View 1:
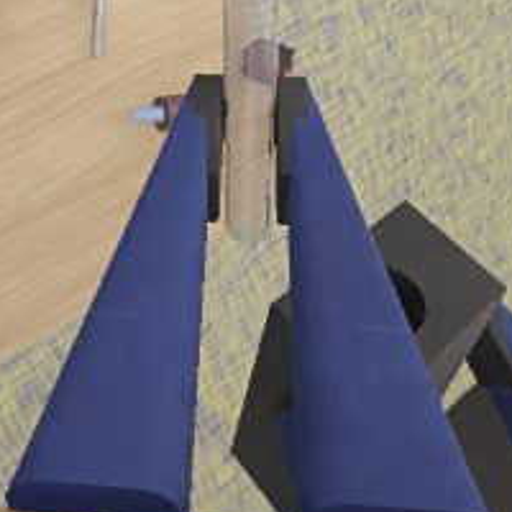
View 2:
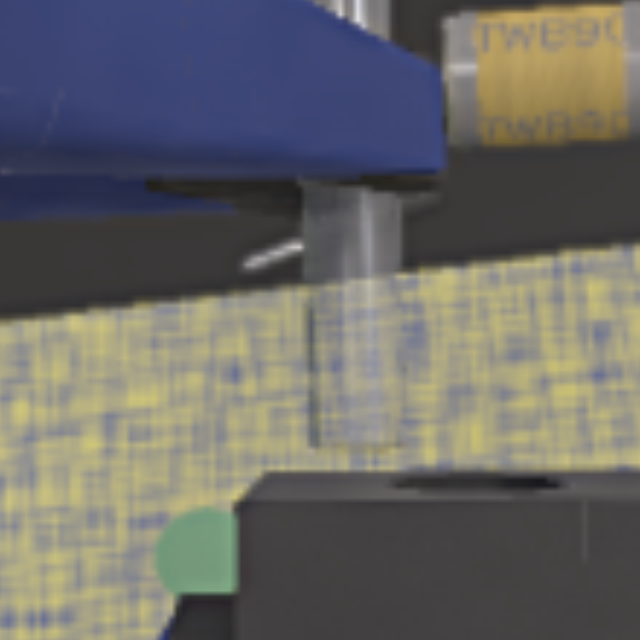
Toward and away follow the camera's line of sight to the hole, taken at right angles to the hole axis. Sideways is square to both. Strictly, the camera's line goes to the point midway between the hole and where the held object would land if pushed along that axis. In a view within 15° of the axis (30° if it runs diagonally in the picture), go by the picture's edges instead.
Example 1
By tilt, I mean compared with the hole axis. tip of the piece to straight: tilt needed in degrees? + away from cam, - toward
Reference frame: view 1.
+2°
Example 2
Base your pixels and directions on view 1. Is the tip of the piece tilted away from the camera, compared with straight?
No
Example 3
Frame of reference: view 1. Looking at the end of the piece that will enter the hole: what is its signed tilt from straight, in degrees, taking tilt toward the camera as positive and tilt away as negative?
2°
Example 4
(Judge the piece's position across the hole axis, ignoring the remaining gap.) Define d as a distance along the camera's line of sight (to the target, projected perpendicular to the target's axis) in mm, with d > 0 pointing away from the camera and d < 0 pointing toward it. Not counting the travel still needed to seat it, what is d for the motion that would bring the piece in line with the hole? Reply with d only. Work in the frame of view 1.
-4.2
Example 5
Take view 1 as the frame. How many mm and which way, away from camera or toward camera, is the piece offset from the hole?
4.2 mm away from the camera.
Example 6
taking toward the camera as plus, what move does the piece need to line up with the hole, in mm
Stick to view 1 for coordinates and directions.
+4.2 mm
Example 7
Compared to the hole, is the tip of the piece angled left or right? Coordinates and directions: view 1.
Right.
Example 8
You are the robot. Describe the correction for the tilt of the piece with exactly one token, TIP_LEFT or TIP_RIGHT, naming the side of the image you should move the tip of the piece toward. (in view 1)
TIP_LEFT
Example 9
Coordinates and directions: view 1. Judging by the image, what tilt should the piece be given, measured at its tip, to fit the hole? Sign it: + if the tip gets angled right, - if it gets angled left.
-8°
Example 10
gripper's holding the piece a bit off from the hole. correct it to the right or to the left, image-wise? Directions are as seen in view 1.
to the right
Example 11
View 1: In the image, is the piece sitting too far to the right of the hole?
No
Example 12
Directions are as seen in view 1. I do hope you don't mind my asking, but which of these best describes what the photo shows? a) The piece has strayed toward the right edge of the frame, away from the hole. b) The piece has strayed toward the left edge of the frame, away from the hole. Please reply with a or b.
b
